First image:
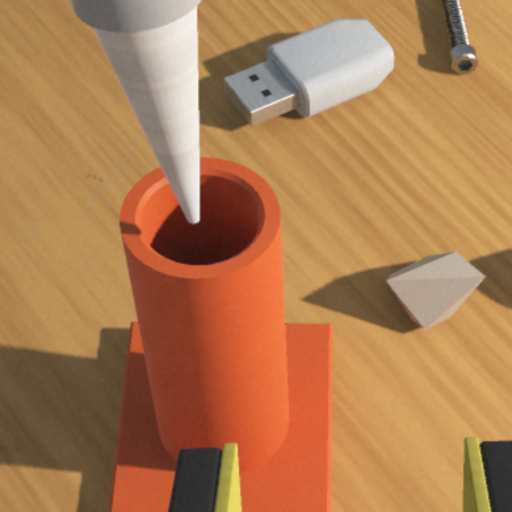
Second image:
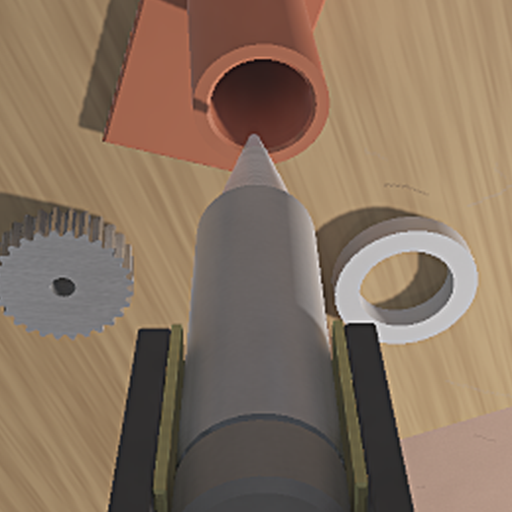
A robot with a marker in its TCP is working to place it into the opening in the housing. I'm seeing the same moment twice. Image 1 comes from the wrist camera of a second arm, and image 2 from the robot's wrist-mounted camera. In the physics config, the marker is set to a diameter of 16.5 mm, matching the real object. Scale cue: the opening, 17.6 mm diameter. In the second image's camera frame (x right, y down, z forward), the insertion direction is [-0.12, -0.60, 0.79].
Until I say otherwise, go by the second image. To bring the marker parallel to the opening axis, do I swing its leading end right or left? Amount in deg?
Left, 2 degrees

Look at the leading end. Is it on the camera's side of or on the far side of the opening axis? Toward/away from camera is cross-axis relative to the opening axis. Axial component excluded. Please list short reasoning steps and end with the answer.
The second image: leading end at (254, 138), opening at (261, 107)
The first image: leading end at (193, 219), opening at (200, 215)
Let g be the gap along the axis, d the offset away from the second image's camera, and s the offset to the right in the second image
s ≈ -2.1 mm
In the second image it looks 5.0 mm out along the axis: 0.49 g + 0.87 d + 0.01 s = 5.0
In the first image it looks -0.4 mm out along the axis: 0.66 g - 0.72 d + 0.22 s = -0.4
Solving: g = 4.0 mm, d = 3.5 mm
Answer: Far side

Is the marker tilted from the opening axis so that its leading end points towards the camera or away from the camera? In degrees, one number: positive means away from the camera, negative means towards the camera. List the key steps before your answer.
Leading end at (254, 138)
50 mm back along its center line: (256, 283)
If it were straight, that would be at (281, 332)
The difference has a component of 48.6 px towards the camera
At about 5.82 px/mm, that's 48.6 / 5.82 = 8.4 mm
Its tail end leans asin(8.4 / 50) = 10° that way, so its leading end points away from the camera
Answer: 10
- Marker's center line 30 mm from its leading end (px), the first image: (151, 43)
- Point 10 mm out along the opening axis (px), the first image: (195, 169)
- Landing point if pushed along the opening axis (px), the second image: (252, 126)
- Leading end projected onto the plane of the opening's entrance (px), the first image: (196, 237)
